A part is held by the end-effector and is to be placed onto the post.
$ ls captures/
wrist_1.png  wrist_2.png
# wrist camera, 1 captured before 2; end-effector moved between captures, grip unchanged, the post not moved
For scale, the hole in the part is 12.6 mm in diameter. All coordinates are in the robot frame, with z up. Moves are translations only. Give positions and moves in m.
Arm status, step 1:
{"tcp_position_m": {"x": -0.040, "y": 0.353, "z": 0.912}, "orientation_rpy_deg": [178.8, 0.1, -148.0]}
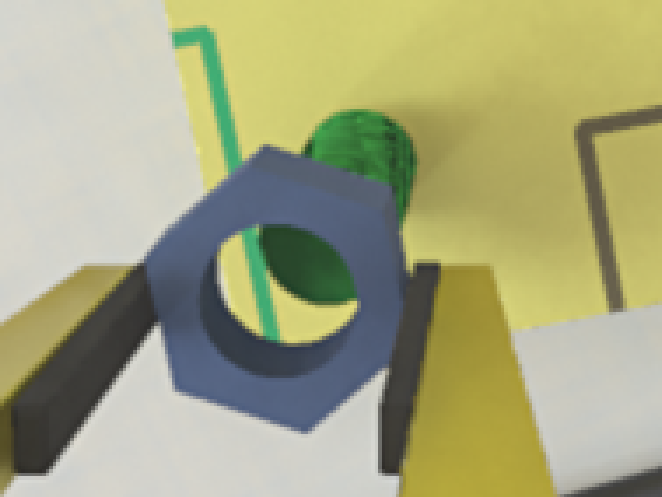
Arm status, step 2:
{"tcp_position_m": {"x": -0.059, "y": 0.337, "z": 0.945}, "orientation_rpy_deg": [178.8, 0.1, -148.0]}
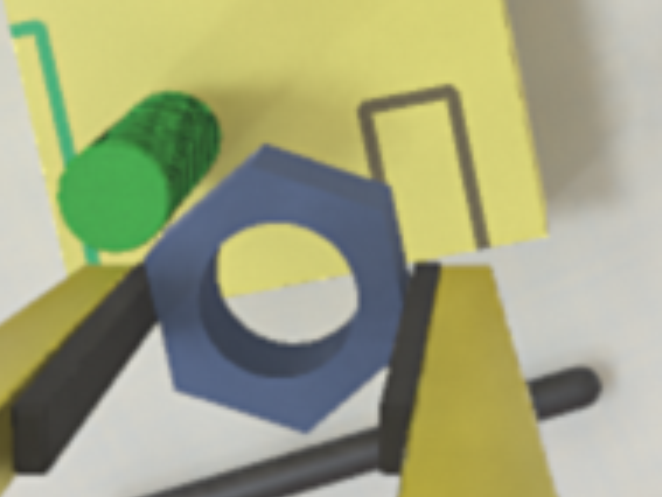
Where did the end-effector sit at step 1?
{"x": -0.040, "y": 0.353, "z": 0.912}
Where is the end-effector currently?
{"x": -0.059, "y": 0.337, "z": 0.945}
